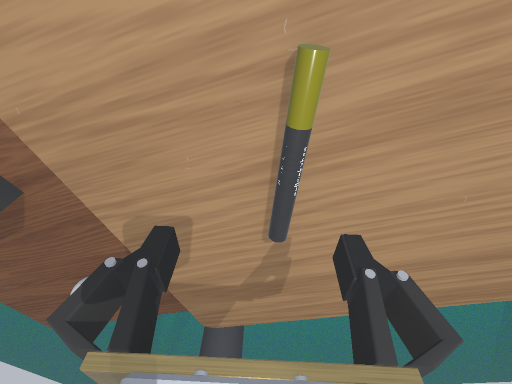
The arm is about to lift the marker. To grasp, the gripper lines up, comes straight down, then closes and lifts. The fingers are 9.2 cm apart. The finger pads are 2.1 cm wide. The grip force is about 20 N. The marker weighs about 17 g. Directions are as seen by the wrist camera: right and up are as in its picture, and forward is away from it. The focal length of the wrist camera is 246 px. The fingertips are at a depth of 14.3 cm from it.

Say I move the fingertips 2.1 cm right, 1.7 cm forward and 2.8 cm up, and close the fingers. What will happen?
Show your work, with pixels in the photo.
Open fingertips: [217, 191] and [359, 197]
Their height above the table: 2.5 cm
Way in: clear.
Between the pads: nothing. They close 0.8 cm short of it.
Answer: The fingers miss it, and close on air.

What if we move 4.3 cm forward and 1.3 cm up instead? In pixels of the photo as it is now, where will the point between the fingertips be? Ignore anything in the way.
[256, 213]

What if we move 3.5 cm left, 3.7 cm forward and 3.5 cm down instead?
[208, 280]

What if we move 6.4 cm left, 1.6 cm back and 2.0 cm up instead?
[132, 210]

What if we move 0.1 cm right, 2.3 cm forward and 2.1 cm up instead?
[257, 205]

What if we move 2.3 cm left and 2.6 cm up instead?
[216, 197]

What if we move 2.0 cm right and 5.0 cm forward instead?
[281, 229]

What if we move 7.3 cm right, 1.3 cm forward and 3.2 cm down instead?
[371, 288]
